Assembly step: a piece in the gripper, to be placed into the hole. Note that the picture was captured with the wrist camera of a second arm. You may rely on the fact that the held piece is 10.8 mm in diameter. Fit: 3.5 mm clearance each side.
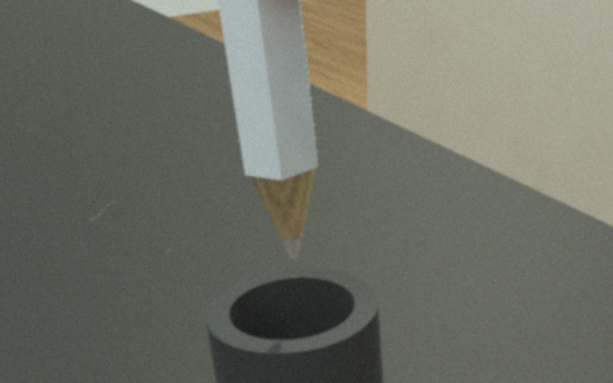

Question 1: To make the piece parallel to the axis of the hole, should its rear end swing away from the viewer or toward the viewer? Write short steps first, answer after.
If it were straight, the piece would be seen about 64° from end-on
It's seen about 60° from end-on
Its rear end leans 64 - 60 = 4° toward the viewer, so its leading end points away from the viewer
So: away
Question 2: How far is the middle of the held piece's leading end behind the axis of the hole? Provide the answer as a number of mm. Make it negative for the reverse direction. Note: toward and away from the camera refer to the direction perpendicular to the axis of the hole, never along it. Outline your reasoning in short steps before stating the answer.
Leading end at (294, 257), hole at (291, 307)
Gap along the axis ≈ 7.3 mm
Pushed straight in, it lands at (299, 303)
Its miss has a component of 2.8 px away from the viewer
Scale that way ≈ 3.42 px/mm
Offset = 2.8 / 3.42 = 0.8 mm
So: +0.8
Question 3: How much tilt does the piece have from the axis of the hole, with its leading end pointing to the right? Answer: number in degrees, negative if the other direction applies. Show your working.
Leading end at (294, 257)
30 mm back along its center line: (265, 43)
If it were straight, that would be at (269, 38)
The difference has a component of 4.6 px to the left
At about 8.18 px/mm, that's 4.6 / 8.18 = 0.6 mm
Its rear end leans asin(0.6 / 30) = 1° that way, so its leading end points to the right
So: +1
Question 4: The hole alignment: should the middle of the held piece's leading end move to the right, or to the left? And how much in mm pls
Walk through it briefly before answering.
Leading end at (294, 257), hole at (291, 307)
Gap along the axis ≈ 7.3 mm
Pushed straight in, it lands at (299, 303)
Its miss has a component of 7.8 px to the right
Scale that way ≈ 7.08 px/mm
Offset = 7.8 / 7.08 = 1.1 mm
So: left, 1.1 mm
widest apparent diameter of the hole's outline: 126 px
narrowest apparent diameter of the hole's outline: 61 px
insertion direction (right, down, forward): [0.09, 0.85, 0.53]
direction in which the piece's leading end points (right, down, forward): [0.10, 0.81, 0.58]
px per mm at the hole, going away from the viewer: 3.4
